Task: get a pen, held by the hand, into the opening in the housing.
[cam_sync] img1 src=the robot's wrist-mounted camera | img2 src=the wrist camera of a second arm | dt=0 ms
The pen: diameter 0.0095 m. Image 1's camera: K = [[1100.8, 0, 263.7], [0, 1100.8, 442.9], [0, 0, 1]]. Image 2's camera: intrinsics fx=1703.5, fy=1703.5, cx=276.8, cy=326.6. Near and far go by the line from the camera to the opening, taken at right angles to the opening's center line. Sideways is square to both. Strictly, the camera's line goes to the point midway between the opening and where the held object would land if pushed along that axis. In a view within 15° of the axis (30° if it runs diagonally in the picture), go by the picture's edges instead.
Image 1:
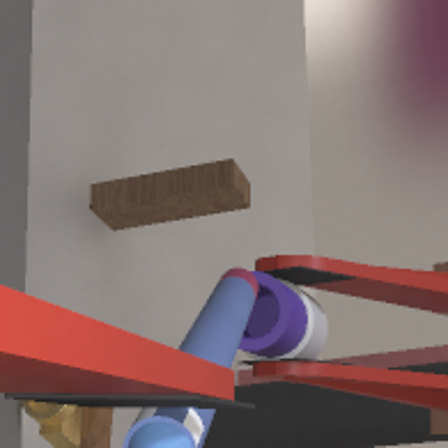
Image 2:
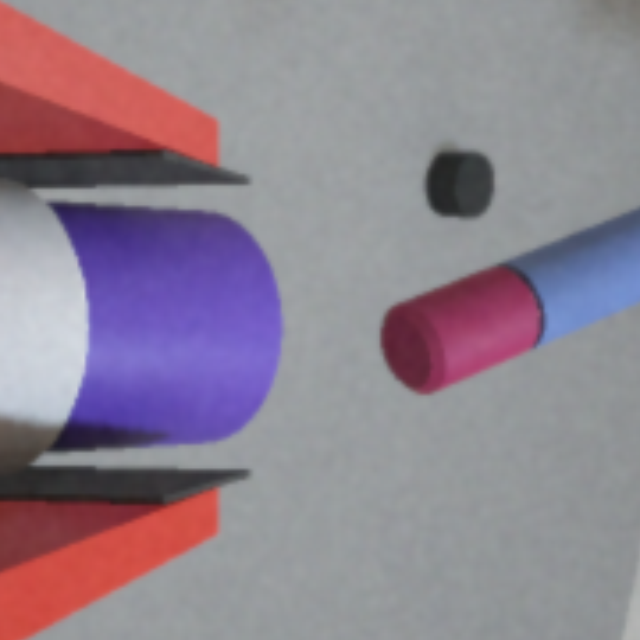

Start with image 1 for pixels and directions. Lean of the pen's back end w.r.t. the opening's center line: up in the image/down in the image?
Down

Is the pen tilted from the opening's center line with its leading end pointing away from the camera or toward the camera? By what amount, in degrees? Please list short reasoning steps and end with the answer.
Leading end at [238, 287]
50 mm back along its center line: [218, 328]
If it were straight, that would be at [169, 248]
The difference has a component of 74.6 px toward the camera
At about 4.88 px/mm, that's 74.6 / 4.88 = 15.3 mm
Its back end leans asin(15.3 / 50) = 18° that way, so its leading end points away from the camera
=> 18° away

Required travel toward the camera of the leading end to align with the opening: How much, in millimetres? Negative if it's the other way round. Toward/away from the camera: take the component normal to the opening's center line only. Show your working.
Image 1: leading end at [238, 287], opening at [251, 310]
Image 2: leading end at [405, 352], opening at [199, 327]
Let g be the gap along the axis, d the offset away from image 1's camera, and s the offset downward in image 1
s ≈ -3.7 mm
In image 1 it looks 5.2 mm out along the axis: 0.29 g + 0.96 d + 0.02 s = 5.2
In image 2 it looks 20.2 mm out along the axis: 0.74 g - 0.6 d - 0.31 s = 20.2
Solving: g = 24.3 mm, d = -1.8 mm
=> -1.8
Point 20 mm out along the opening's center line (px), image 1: [230, 300]
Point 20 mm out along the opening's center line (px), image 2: [349, 327]
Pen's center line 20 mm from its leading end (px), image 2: [548, 292]
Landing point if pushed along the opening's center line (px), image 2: [224, 355]
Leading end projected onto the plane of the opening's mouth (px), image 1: [263, 301]

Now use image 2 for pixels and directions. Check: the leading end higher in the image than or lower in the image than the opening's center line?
Lower

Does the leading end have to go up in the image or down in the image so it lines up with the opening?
Up
